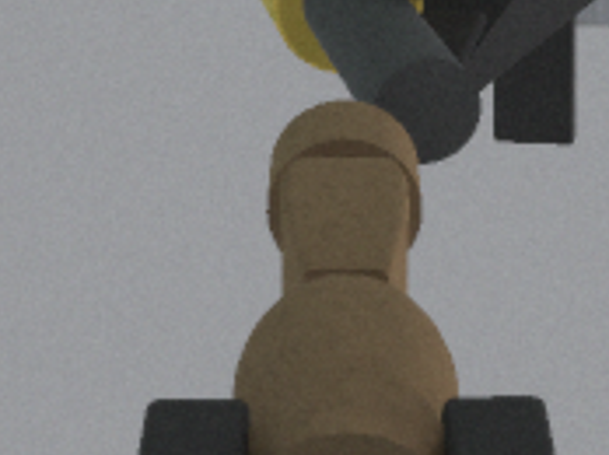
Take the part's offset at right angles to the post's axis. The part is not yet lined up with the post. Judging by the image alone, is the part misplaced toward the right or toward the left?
Toward the left

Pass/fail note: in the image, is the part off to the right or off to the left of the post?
Off to the left

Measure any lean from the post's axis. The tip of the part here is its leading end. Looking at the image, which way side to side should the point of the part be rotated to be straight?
Left

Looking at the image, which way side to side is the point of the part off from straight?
Right

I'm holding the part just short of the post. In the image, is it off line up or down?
down
